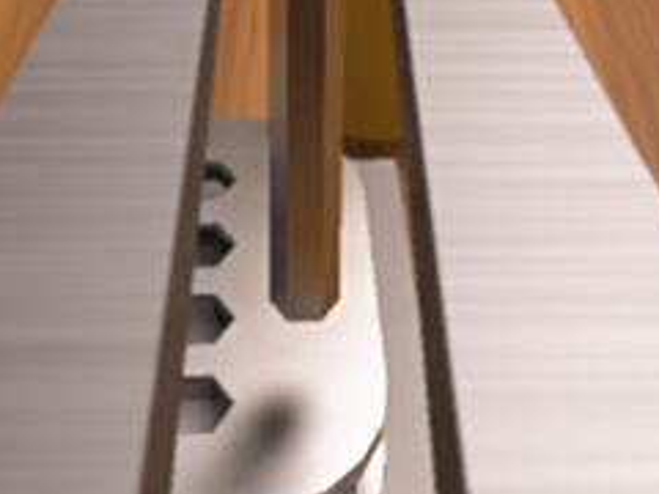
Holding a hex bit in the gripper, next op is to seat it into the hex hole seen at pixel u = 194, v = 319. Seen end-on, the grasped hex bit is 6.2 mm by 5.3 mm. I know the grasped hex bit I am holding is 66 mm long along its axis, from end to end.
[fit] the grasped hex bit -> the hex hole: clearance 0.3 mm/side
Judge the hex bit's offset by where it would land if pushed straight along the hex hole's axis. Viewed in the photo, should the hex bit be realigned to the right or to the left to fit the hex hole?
Left

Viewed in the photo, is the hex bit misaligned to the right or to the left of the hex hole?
Right

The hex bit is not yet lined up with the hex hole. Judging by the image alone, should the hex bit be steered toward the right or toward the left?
Toward the left

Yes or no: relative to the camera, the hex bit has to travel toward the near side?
No

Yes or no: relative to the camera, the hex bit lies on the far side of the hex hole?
No

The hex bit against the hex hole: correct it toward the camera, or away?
away
